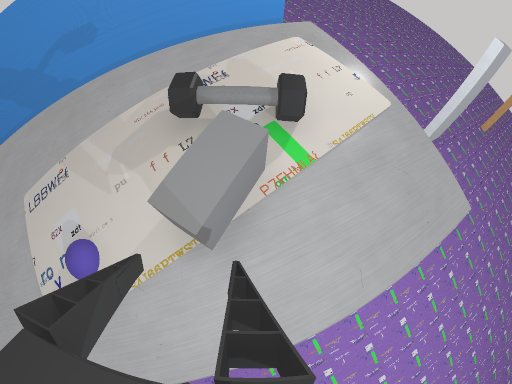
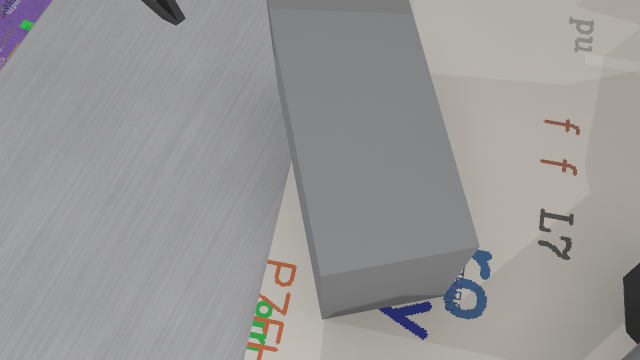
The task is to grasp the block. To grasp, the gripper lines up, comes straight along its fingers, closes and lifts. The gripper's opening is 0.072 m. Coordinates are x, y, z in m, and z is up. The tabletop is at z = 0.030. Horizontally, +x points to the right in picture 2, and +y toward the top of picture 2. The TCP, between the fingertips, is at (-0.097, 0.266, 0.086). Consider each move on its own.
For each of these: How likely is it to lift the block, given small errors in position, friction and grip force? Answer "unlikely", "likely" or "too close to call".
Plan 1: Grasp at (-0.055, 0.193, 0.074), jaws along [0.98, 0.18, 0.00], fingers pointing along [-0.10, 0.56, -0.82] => likely
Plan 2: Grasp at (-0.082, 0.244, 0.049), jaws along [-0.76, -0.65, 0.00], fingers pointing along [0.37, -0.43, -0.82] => unlikely
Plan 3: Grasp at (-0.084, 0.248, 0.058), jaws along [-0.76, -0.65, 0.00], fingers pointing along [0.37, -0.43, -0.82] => unlikely
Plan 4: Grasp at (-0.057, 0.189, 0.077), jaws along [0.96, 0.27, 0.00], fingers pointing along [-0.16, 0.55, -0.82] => likely
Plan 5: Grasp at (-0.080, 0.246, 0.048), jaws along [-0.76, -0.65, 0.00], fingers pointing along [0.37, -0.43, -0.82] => unlikely
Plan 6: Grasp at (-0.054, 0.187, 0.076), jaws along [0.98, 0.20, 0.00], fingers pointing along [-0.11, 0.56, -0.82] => likely
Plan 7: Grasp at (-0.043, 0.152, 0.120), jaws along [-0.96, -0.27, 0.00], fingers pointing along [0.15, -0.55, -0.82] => unlikely
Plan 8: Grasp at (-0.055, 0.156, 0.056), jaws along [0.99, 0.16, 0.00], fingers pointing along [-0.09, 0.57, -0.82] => likely
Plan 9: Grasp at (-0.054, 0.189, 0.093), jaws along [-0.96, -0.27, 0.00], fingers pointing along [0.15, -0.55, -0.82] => likely
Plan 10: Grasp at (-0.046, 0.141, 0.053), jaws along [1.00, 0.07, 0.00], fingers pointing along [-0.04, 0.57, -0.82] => unlikely
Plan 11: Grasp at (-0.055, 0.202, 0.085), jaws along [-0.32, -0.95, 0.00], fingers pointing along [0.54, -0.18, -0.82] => unlikely
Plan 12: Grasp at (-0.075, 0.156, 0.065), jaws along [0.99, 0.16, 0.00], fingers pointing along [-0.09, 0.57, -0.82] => unlikely
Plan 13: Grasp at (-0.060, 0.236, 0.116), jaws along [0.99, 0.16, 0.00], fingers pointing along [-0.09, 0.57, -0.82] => unlikely
